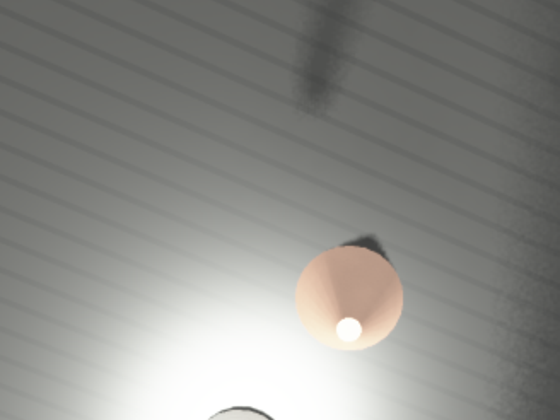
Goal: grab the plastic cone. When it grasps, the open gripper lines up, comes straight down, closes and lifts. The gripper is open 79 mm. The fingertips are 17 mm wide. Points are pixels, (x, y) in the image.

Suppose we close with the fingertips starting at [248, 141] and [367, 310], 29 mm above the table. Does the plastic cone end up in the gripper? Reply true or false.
false
